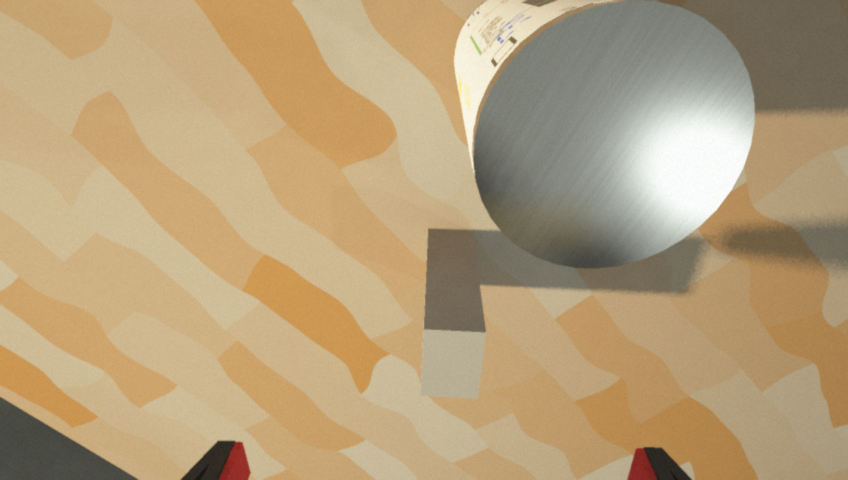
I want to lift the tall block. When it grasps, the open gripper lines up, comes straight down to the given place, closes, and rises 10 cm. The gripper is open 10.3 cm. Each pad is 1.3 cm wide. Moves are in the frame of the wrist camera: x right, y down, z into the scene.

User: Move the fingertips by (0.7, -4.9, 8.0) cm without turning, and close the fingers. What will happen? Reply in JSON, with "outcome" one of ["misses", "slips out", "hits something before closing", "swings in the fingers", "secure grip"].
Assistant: {"outcome": "secure grip"}

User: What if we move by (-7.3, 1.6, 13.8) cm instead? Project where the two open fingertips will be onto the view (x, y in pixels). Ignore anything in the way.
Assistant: (205, 374) and (391, 376)

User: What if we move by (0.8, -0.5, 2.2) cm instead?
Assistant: (298, 410) and (628, 414)

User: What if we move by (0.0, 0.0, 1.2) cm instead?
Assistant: (262, 440) and (613, 445)

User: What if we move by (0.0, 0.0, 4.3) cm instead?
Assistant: (290, 403) and (579, 407)

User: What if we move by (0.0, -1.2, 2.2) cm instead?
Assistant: (272, 387) and (600, 391)

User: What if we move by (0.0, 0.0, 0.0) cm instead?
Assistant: (248, 456) and (631, 463)
